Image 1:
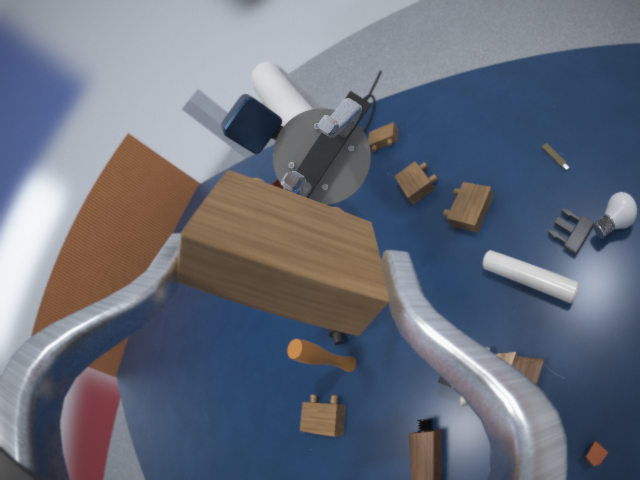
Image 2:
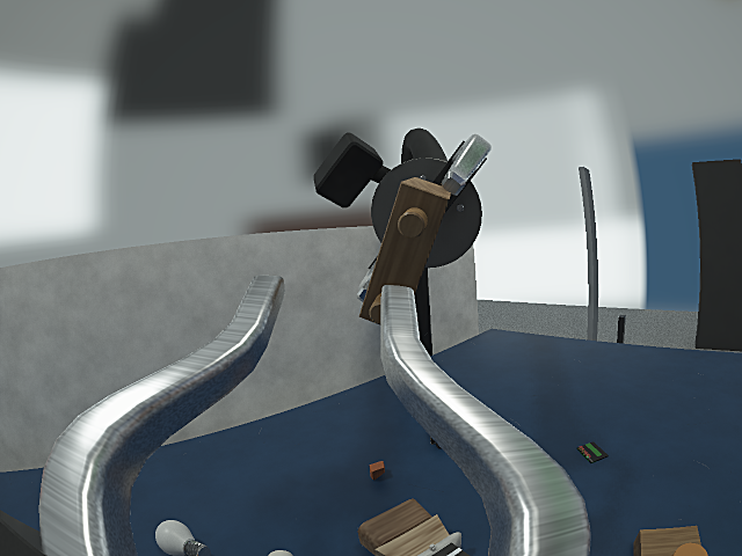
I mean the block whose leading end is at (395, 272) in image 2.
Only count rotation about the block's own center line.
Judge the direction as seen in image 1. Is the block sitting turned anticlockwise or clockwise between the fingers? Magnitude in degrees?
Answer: clockwise, 18 deg
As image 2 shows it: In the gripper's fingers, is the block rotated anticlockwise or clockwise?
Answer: anticlockwise
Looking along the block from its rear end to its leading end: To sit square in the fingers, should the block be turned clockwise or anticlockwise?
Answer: anticlockwise
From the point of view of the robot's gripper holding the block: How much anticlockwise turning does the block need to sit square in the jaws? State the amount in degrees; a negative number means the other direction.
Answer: 18
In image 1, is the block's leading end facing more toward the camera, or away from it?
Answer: away
